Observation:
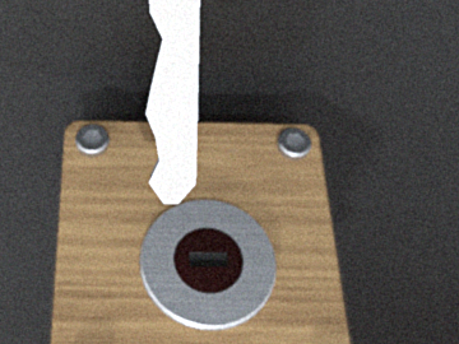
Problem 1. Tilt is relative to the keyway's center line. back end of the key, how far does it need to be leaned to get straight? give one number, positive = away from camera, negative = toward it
-32°
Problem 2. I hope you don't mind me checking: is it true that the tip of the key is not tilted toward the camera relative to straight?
No
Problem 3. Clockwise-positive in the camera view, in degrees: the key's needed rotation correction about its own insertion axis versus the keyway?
-4°
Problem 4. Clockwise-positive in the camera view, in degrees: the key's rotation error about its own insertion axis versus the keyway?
4°
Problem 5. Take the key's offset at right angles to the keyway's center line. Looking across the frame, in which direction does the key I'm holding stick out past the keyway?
To the left.
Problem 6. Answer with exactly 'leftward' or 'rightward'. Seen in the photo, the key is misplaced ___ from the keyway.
leftward
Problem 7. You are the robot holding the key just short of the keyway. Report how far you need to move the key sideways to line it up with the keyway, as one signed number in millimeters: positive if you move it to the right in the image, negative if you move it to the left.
+7.4 mm
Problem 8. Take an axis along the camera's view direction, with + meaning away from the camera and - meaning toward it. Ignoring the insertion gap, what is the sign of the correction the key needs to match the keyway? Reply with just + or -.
+
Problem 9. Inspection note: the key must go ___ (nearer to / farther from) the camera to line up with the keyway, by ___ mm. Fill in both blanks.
Farther from, 6.7 mm
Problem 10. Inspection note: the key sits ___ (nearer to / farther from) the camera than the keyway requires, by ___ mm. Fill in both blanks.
Nearer to, 6.7 mm
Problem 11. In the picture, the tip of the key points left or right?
right
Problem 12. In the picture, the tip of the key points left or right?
right
